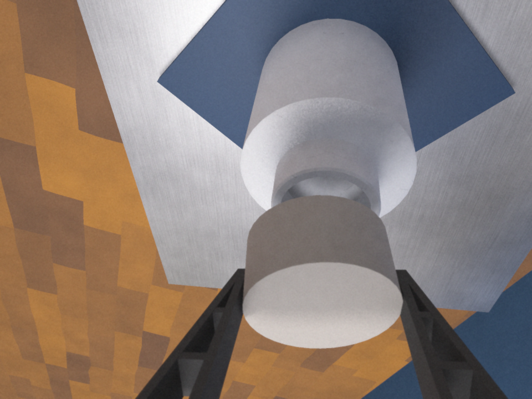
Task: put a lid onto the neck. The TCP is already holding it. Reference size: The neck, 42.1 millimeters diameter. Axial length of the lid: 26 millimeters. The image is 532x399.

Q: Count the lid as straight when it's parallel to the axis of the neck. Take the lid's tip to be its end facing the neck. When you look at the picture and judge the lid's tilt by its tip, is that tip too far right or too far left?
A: The tip is too far left.
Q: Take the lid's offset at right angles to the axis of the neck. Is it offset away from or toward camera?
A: Toward
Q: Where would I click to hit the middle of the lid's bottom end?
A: (316, 244)
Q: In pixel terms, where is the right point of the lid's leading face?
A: (386, 242)
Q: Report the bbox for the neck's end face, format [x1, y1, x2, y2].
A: [273, 170, 378, 243]
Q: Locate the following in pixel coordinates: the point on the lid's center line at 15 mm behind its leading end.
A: (319, 280)
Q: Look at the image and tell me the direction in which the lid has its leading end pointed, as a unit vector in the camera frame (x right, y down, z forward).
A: [0.03, -0.70, 0.72]
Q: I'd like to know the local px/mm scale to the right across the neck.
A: 2.6
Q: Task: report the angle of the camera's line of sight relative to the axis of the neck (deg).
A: 46
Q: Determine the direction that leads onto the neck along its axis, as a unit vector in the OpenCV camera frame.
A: [0.12, -0.71, 0.70]
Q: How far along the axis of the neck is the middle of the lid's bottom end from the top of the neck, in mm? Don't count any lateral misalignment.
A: 21 mm
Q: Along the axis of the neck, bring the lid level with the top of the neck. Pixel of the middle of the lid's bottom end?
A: (318, 201)
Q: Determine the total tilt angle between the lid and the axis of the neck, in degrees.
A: 5
